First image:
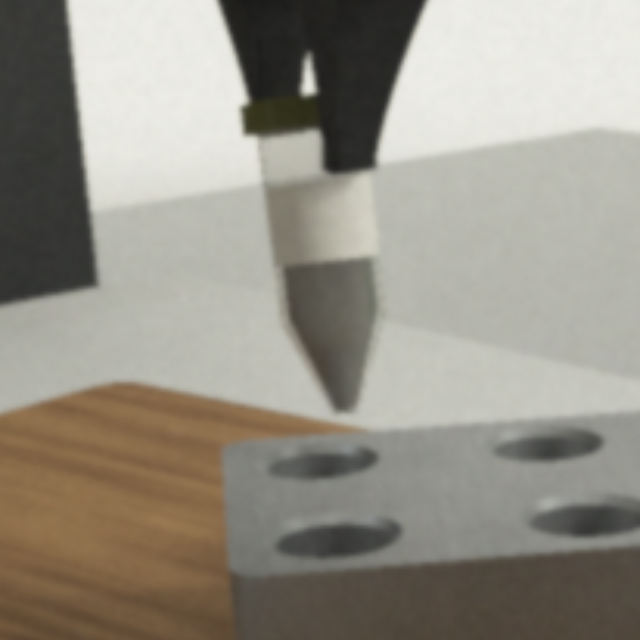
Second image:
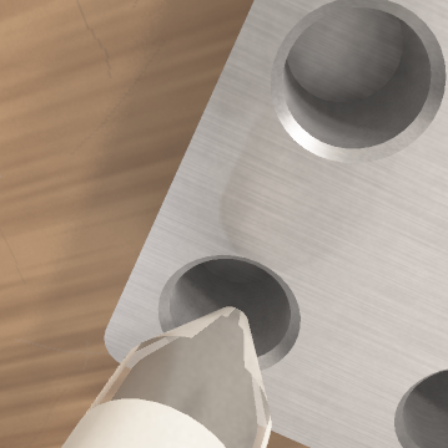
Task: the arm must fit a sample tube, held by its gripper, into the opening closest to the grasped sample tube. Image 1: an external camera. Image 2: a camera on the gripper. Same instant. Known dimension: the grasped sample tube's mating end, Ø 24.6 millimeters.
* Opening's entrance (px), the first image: (317, 460)
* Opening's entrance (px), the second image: (228, 317)
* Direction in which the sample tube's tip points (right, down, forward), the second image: [0.30, -0.32, 0.90]
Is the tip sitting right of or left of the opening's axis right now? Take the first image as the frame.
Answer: Right
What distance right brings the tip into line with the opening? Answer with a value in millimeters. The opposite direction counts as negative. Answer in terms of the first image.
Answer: -7.4
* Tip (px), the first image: (345, 412)
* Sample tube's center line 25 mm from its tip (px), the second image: (184, 419)
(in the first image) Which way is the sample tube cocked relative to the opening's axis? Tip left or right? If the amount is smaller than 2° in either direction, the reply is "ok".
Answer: Right
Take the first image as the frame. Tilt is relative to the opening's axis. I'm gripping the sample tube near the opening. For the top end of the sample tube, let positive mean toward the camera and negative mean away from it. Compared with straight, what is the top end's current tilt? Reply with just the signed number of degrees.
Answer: -10
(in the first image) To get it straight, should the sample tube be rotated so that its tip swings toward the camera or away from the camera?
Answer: Away from the camera
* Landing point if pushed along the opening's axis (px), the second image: (237, 287)
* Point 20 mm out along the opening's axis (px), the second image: (215, 387)
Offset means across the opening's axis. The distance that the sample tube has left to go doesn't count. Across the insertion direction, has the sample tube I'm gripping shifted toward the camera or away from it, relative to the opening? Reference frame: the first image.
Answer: It has shifted away from the camera.
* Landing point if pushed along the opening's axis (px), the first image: (348, 456)
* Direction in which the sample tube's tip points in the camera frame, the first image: [0.12, 0.97, 0.21]
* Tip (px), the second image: (232, 321)
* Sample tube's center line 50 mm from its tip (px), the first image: (318, 196)
